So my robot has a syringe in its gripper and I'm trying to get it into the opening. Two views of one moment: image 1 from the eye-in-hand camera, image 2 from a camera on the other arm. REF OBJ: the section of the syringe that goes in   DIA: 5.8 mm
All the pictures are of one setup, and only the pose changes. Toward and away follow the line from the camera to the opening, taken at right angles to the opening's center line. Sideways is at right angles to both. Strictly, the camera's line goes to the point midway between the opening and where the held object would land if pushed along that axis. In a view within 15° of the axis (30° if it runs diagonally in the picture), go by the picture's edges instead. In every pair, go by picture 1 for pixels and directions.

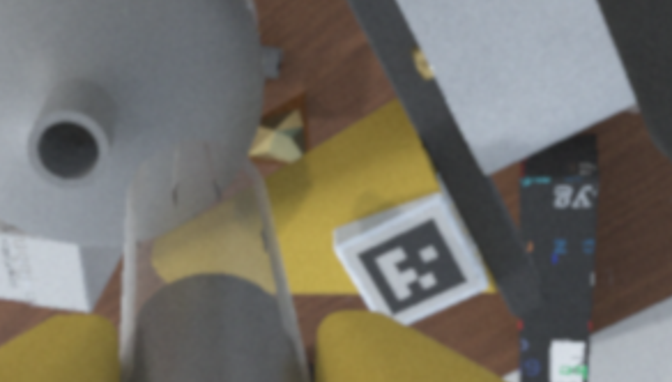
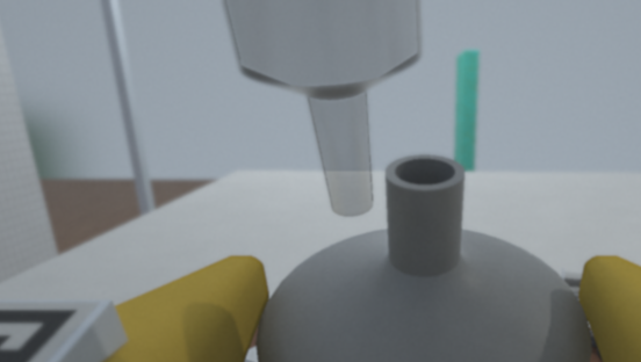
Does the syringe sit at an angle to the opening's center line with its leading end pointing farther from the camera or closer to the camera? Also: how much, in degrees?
0°
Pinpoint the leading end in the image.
[192, 154]
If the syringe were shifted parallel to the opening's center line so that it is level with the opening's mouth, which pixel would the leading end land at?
[193, 146]
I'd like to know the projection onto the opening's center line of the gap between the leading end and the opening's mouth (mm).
3 mm

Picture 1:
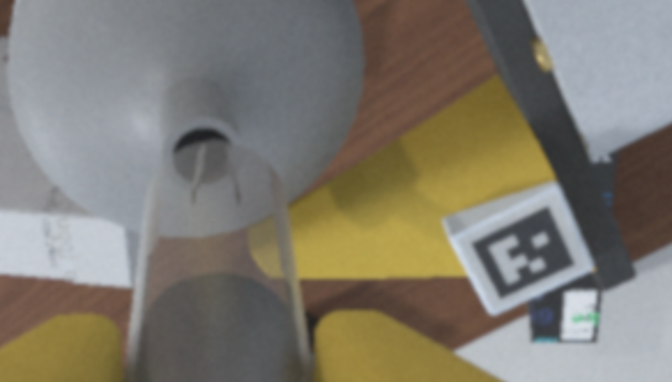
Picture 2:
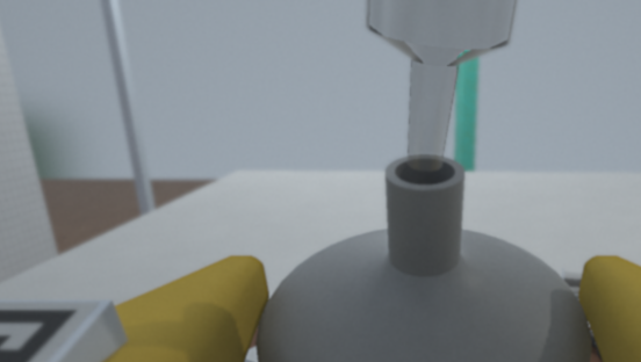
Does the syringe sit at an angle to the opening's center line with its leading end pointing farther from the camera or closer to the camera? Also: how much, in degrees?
Farther, 4°
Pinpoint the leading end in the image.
[215, 156]
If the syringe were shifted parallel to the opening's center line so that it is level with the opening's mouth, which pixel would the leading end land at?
[214, 150]
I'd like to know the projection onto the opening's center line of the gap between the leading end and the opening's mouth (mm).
2 mm

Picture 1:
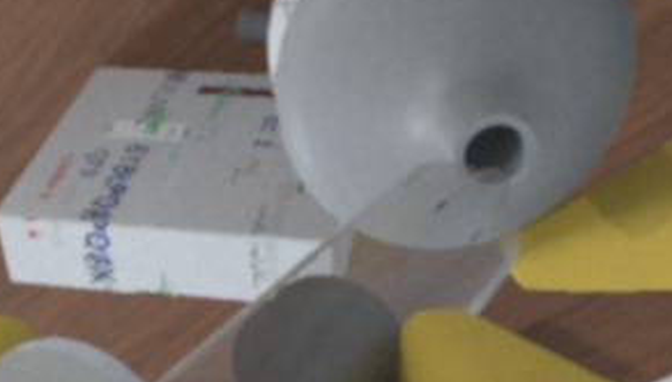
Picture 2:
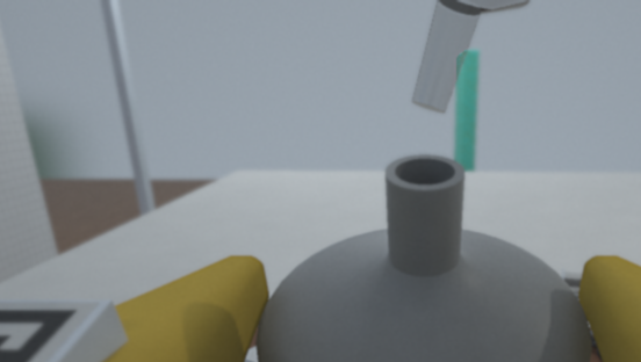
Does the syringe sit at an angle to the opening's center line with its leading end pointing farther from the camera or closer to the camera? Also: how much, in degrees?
Farther, 20°
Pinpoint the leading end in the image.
[492, 185]
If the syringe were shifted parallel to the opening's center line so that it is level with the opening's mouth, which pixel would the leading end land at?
[478, 161]
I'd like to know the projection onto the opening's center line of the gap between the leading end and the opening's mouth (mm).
8 mm

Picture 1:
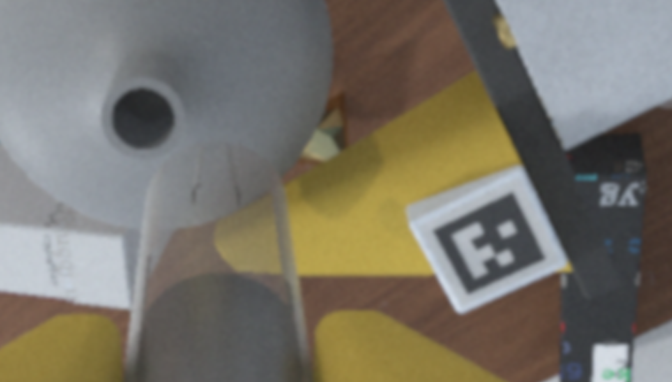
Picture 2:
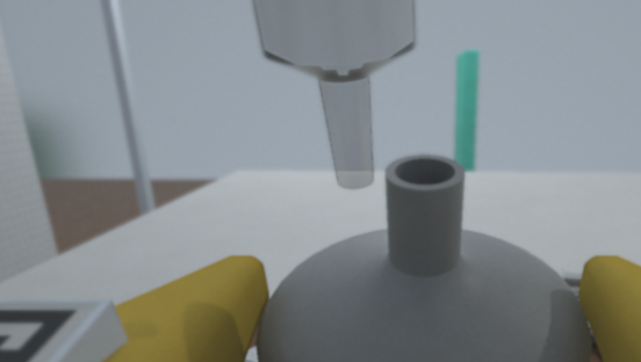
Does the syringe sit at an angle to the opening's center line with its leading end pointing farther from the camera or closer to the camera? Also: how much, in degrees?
Closer, 2°
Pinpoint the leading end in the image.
[215, 156]
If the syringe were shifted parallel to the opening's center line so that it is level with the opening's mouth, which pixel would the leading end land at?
[215, 153]
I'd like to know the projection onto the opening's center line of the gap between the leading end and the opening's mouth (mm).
1 mm

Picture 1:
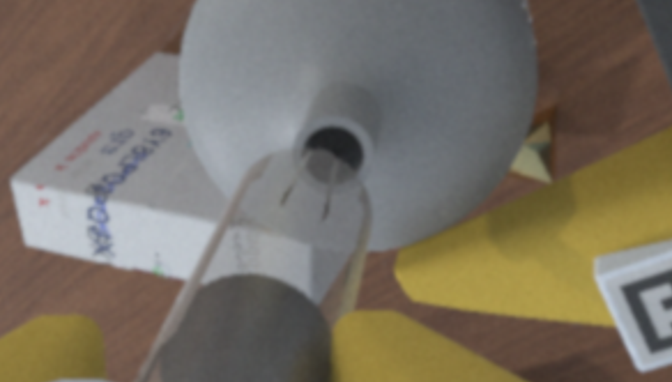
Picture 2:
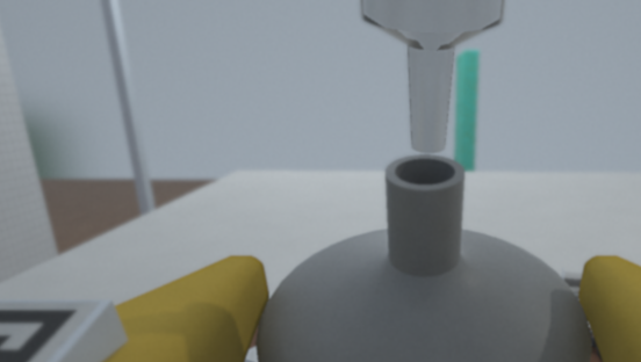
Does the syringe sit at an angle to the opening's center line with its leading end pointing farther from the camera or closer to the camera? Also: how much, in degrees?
Farther, 1°
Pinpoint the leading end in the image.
[319, 165]
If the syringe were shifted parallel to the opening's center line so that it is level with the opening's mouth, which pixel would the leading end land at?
[322, 157]
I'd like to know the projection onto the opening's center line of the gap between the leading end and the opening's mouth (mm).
3 mm
